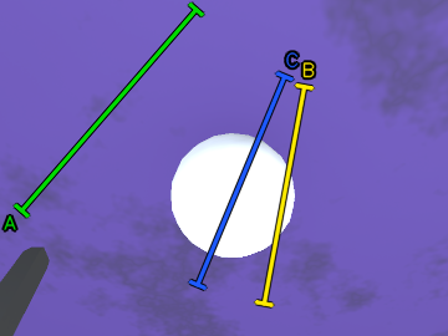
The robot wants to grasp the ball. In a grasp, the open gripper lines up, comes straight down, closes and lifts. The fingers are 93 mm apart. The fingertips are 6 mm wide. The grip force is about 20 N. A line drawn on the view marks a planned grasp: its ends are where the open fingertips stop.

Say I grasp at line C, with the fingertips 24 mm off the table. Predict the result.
It's held firmly, and lifts cleanly.
